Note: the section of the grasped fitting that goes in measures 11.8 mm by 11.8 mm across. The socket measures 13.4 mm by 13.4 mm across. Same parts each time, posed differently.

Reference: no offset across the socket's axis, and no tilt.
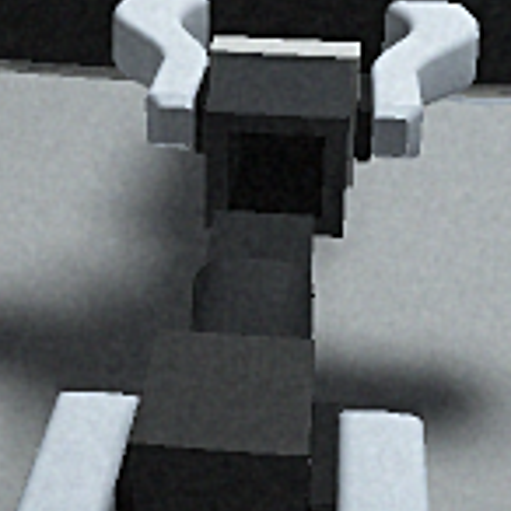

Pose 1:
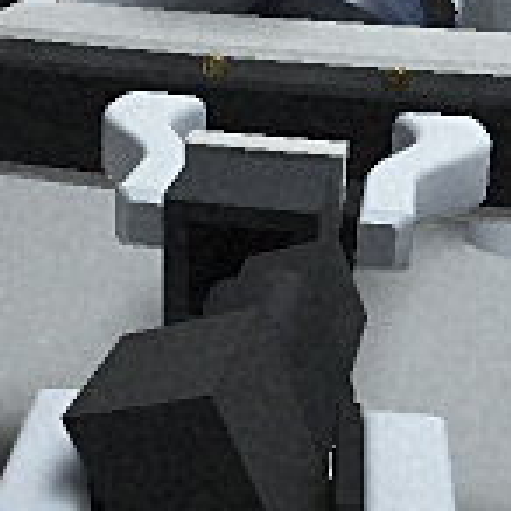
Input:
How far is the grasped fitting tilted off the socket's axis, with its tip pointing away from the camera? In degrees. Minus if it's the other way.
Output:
-2
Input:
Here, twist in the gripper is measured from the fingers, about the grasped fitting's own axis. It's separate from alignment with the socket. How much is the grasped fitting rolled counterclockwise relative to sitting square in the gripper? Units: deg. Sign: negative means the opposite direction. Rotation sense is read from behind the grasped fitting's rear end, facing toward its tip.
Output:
22
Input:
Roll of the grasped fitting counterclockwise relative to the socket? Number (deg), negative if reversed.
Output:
22
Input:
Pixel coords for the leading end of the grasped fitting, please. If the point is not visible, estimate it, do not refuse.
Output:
(309, 285)
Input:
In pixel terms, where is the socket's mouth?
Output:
(238, 274)
